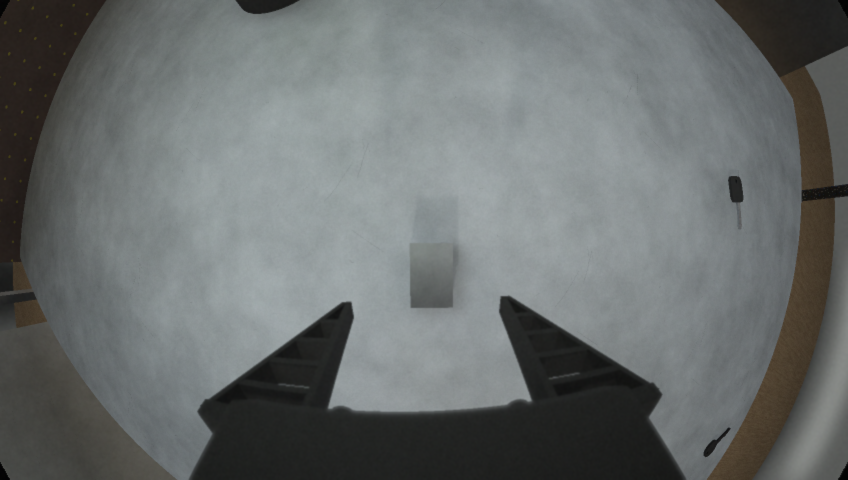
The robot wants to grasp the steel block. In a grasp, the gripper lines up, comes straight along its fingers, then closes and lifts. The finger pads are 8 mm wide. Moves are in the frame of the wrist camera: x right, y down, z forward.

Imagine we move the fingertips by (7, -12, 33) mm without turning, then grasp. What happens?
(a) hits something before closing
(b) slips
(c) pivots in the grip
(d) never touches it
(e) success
e

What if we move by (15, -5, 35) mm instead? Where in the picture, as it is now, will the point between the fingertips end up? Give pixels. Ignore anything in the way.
(453, 285)

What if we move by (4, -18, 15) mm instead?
(433, 263)

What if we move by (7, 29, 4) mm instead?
(441, 366)
